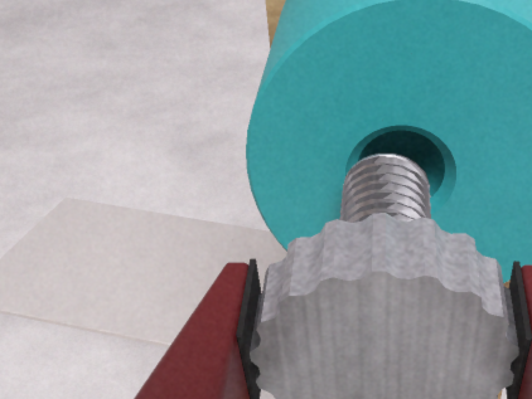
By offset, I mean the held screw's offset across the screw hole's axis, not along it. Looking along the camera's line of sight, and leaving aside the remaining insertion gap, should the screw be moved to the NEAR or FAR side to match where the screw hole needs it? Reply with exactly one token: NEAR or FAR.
NEAR
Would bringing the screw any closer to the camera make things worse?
No
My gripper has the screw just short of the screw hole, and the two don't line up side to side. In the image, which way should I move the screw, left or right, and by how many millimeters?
Right, 2.7 mm
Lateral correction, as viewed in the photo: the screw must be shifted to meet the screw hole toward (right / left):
Right
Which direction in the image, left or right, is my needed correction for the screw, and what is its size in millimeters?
Right, 2.7 mm
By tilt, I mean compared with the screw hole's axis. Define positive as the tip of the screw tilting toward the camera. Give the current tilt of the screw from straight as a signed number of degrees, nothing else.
5
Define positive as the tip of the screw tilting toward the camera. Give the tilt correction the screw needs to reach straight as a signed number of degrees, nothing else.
-5
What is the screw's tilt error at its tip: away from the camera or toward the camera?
The tip is off by 5° toward the camera.
